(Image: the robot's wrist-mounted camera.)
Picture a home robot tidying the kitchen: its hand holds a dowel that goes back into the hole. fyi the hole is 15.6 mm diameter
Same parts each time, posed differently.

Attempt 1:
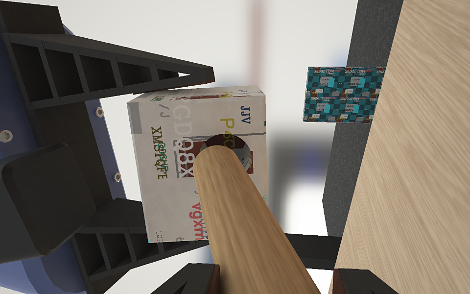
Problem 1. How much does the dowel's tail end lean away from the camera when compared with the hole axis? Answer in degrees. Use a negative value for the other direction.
2
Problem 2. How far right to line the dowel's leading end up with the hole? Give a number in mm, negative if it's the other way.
3
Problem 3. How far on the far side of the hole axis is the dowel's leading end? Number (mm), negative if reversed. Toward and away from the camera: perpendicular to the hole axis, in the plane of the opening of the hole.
1
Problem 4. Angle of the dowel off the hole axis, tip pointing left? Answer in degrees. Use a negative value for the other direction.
11
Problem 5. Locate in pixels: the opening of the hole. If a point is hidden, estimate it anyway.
(225, 159)
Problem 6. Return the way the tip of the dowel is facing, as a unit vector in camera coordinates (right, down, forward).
[-0.21, -0.34, 0.92]

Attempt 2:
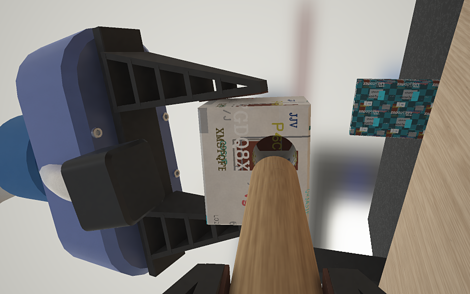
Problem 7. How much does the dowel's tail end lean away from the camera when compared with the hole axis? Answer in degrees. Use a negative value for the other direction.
0
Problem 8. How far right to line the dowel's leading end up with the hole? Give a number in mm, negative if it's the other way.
0
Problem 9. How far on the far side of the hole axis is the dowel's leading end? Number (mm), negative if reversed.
-1
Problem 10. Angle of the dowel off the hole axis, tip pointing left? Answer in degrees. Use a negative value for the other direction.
0
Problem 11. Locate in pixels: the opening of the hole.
(274, 157)
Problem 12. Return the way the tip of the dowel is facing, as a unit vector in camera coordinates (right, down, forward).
[0.12, -0.27, 0.95]

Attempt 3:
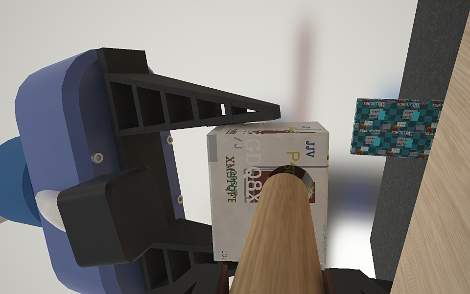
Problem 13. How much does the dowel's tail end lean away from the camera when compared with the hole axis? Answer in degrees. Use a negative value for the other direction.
-3
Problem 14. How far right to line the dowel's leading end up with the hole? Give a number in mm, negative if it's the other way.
2
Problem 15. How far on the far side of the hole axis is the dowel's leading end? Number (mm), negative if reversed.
-2
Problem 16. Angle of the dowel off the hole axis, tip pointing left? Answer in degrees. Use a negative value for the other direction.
-3
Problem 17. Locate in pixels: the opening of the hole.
(289, 188)
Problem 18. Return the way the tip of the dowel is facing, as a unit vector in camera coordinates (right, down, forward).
[0.18, -0.16, 0.97]

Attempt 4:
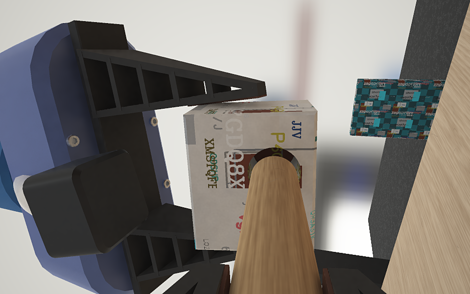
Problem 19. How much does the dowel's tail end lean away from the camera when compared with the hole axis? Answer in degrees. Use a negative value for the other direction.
0
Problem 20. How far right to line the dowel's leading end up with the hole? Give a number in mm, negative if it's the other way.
0
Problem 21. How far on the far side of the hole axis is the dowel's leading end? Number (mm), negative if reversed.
0
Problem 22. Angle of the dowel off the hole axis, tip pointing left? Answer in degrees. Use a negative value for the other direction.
0
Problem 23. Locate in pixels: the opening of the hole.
(273, 173)
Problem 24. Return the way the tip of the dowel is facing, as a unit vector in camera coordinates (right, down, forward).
[0.12, -0.27, 0.95]

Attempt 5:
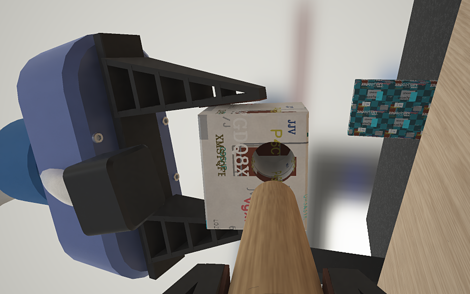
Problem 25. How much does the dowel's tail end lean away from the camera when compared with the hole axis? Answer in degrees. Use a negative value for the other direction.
-9
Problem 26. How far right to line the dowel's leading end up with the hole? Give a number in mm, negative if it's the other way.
0
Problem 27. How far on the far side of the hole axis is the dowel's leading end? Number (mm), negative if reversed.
4
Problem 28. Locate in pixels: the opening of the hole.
(273, 163)
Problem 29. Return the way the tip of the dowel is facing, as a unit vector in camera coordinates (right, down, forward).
[0.12, -0.11, 0.99]

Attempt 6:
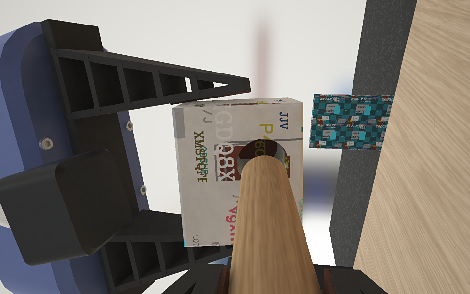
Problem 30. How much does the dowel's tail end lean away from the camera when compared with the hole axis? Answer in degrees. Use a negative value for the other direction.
2
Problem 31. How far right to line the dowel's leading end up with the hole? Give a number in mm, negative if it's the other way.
1
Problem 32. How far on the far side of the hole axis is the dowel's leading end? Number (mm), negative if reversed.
2
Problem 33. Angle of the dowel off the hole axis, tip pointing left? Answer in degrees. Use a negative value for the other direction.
-5
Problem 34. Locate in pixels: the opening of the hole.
(262, 164)
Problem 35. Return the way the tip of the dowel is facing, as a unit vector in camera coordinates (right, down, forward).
[0.07, -0.27, 0.96]

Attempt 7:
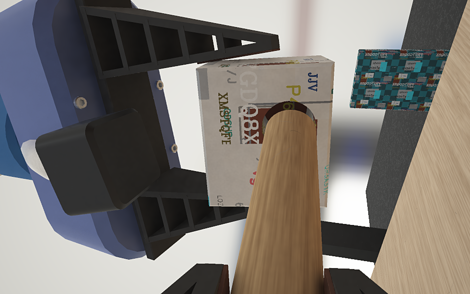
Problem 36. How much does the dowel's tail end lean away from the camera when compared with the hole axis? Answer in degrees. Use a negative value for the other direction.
12
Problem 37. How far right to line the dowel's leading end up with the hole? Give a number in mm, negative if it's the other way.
0
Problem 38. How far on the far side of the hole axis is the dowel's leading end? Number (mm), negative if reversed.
-2
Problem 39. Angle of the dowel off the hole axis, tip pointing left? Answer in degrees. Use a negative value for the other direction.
-8
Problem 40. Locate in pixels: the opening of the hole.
(288, 127)
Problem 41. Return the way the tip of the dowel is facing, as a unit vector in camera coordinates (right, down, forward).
[0.19, -0.55, 0.81]

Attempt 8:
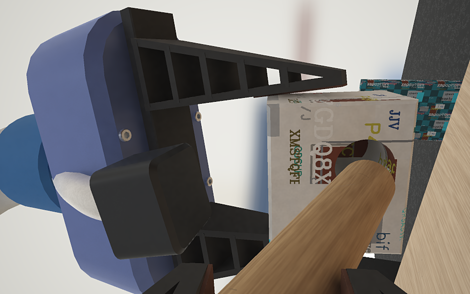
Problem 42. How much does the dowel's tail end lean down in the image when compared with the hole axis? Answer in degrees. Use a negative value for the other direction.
2
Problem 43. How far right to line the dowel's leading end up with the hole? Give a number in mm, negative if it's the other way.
1
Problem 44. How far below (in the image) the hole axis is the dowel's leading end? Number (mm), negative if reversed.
2
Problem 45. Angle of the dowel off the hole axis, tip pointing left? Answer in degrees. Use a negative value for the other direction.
-29
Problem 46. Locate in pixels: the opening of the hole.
(364, 167)
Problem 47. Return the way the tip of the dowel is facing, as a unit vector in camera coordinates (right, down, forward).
[0.59, -0.25, 0.77]
